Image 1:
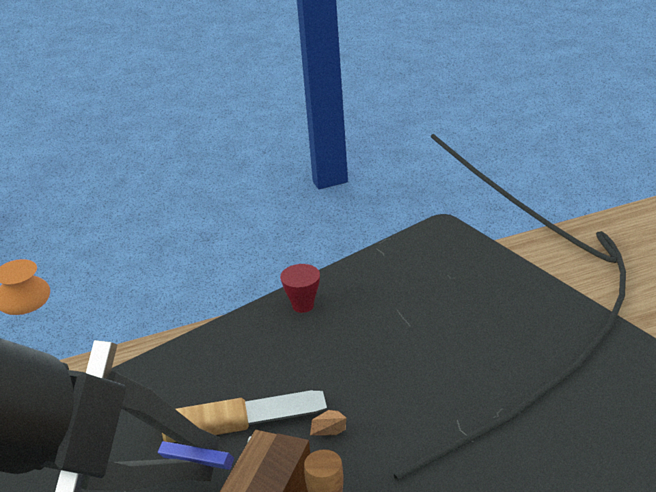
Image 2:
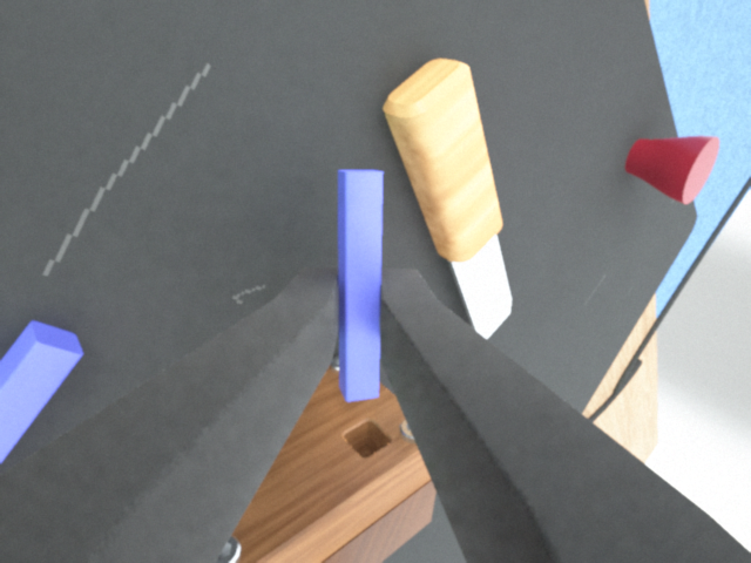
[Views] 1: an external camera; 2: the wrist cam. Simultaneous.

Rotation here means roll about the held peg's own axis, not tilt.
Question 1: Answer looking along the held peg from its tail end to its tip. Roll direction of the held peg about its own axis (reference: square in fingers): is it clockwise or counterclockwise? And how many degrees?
counterclockwise, 17°
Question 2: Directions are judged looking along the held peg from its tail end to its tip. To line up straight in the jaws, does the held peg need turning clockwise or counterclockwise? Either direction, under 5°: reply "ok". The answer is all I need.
clockwise
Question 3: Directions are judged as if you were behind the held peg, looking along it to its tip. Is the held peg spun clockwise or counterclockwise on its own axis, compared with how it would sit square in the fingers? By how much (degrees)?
counterclockwise, 17°
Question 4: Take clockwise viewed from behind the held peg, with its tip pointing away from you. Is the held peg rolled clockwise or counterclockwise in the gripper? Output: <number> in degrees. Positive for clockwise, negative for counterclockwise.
-17
